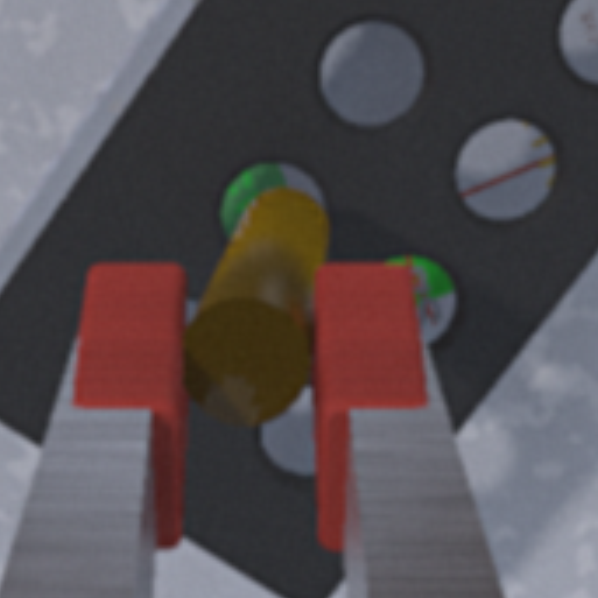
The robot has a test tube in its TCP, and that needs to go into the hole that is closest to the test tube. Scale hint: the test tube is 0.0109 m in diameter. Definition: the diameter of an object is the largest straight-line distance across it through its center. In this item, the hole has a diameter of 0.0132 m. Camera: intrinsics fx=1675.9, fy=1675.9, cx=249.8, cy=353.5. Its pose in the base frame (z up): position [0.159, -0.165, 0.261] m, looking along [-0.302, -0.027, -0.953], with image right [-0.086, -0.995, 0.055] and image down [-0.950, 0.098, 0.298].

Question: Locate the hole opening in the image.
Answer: (273, 216)
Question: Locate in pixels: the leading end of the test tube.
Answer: (285, 230)
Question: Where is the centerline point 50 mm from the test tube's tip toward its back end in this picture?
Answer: (259, 312)
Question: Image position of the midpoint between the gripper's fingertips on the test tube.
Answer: (250, 332)
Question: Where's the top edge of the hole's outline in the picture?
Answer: (274, 165)
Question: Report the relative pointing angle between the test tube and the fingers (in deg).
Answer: 22°
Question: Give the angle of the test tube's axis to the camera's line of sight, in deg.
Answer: 9°
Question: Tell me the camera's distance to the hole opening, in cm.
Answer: 21.6 cm
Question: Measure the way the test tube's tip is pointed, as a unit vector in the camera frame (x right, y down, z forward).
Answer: [0.07, -0.23, 0.97]
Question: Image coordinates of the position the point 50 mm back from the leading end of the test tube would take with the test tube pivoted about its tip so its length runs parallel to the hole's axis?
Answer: (325, 351)
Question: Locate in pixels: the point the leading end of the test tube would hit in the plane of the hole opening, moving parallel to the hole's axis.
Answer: (279, 211)
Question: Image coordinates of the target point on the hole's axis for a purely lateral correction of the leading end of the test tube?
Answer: (279, 234)
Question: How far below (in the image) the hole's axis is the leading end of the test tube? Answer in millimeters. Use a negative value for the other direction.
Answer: -1
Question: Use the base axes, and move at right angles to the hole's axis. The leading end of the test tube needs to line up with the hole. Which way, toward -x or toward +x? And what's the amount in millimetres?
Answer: 0 mm
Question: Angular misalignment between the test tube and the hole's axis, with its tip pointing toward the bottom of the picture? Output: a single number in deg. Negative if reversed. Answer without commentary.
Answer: +4
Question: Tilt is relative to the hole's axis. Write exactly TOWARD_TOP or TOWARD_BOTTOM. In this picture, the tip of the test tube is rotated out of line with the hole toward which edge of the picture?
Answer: TOWARD_BOTTOM
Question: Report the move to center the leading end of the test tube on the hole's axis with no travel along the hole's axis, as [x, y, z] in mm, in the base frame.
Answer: [-0.5, 0.7, 0.0]
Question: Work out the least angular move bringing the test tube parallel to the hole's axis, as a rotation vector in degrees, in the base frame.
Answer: [7, -5, 0]
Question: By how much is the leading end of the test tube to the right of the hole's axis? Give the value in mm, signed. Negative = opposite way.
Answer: +1
